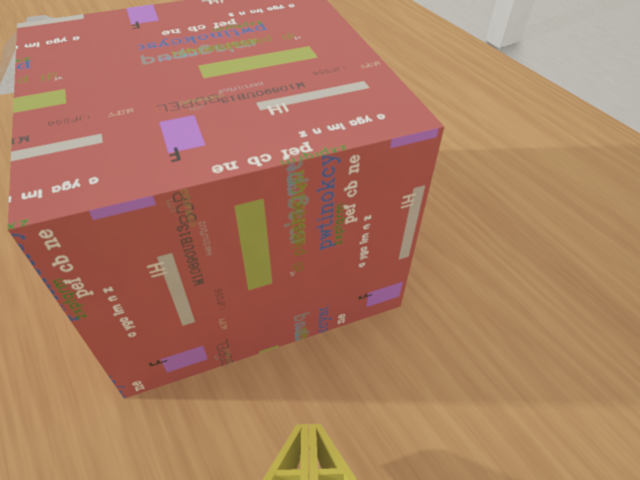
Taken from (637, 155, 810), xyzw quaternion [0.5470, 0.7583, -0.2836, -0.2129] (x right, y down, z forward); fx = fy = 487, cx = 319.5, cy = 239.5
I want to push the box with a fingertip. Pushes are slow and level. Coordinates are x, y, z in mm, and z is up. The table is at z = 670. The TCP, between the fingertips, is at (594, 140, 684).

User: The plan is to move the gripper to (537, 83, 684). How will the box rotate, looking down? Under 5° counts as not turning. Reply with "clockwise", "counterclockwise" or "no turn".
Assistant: clockwise

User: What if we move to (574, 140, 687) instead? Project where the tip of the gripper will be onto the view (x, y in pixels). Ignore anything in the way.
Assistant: (332, 363)

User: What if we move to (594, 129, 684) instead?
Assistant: (268, 423)

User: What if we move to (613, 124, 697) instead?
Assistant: (213, 474)

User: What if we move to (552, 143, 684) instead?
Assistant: (365, 307)
